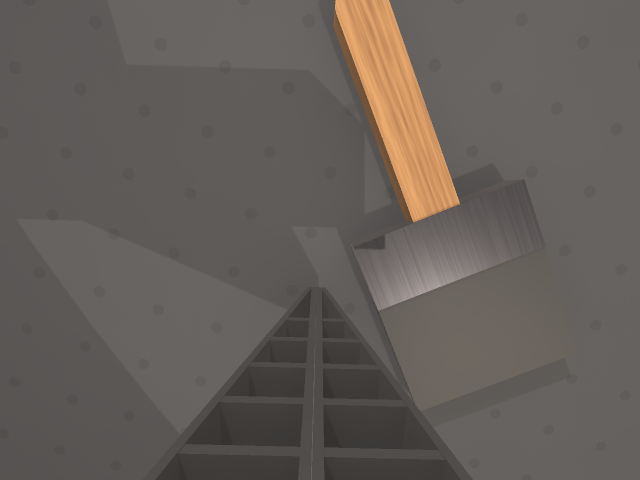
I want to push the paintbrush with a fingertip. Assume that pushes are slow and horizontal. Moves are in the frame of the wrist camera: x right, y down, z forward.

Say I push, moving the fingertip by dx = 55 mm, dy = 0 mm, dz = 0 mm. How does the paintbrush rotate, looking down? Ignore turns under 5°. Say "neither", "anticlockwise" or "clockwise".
anticlockwise
